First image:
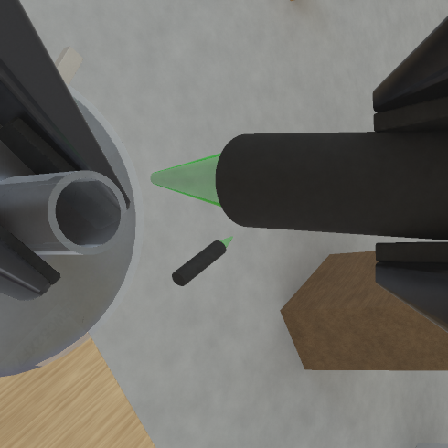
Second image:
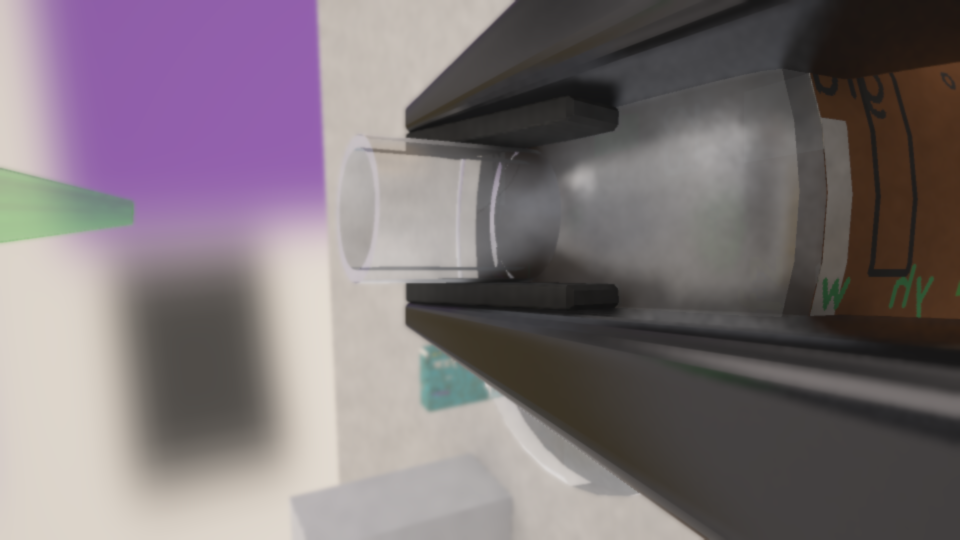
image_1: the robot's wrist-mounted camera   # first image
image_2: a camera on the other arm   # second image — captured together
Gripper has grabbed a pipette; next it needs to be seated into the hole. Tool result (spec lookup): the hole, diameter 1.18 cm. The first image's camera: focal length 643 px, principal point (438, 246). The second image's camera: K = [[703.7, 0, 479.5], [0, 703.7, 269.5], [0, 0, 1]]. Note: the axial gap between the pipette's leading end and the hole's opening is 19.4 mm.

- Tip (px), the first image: (155, 178)
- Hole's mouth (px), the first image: (89, 212)
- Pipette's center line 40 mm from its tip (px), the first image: (378, 184)
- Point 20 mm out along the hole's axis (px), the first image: (171, 209)
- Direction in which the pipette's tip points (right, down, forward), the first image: [-0.90, -0.06, 0.44]
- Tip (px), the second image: (133, 212)
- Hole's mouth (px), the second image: (355, 209)
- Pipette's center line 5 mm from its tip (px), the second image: (59, 208)
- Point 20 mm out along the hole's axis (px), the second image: (124, 199)
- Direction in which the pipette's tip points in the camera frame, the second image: [0.92, 0.03, 0.39]
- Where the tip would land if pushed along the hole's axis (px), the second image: (371, 220)
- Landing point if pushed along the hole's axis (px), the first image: (76, 184)

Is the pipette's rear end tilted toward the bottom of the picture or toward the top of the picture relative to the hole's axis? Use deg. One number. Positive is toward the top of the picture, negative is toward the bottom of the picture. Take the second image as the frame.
1

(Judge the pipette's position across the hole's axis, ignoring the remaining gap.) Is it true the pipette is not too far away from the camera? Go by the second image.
Yes

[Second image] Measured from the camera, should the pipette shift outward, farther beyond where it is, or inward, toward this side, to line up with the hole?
Outward

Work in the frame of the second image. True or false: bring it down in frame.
False

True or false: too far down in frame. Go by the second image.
True

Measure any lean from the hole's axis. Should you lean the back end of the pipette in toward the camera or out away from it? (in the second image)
toward

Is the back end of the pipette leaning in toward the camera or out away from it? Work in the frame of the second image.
away
